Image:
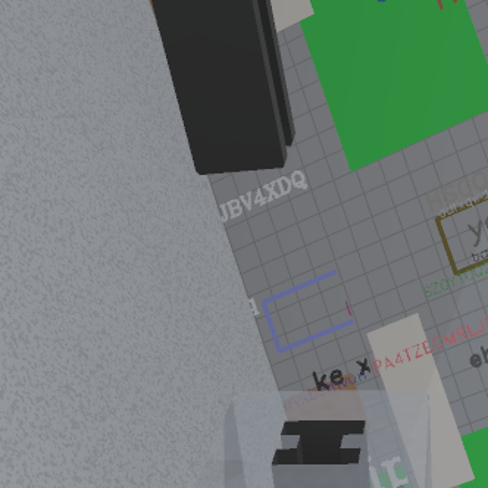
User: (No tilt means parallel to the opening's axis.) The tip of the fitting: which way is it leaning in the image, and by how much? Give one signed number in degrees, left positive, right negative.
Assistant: -5.1°
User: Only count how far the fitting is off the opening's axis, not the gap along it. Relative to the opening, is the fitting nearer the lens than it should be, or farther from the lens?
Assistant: Farther
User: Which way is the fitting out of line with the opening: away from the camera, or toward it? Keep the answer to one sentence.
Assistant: It is out of line away from the camera.
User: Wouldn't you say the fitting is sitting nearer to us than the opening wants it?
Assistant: No
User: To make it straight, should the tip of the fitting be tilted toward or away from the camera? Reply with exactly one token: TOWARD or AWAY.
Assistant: TOWARD
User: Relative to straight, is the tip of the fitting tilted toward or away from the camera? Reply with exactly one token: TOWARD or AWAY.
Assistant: AWAY
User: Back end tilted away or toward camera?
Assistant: toward
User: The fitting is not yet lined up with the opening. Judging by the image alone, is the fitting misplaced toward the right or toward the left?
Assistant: Toward the left
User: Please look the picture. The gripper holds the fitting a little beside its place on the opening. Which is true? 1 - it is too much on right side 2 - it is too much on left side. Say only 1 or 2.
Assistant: 2
